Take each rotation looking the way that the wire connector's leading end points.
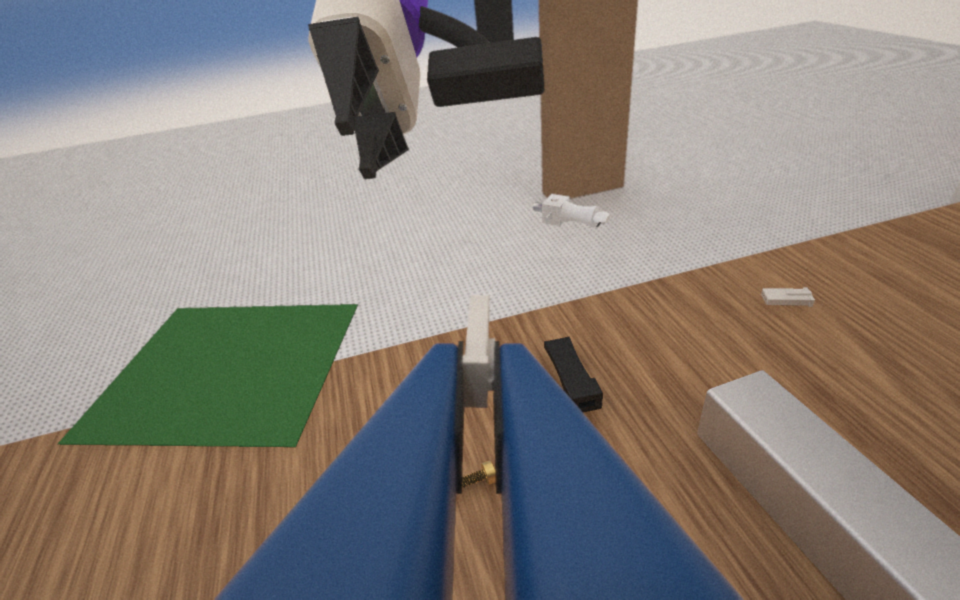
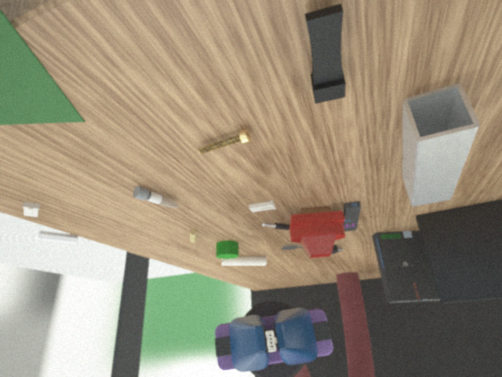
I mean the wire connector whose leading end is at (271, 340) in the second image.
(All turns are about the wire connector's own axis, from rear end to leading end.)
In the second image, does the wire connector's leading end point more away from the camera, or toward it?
toward
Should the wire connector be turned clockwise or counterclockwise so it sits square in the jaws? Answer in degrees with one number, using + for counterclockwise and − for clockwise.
0
